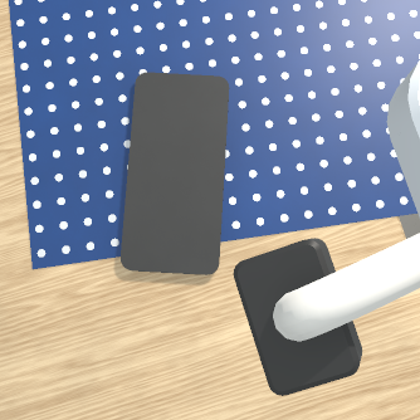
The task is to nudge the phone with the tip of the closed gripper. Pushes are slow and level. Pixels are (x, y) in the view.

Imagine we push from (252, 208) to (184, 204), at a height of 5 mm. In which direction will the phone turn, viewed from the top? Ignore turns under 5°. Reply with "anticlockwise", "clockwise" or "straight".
clockwise
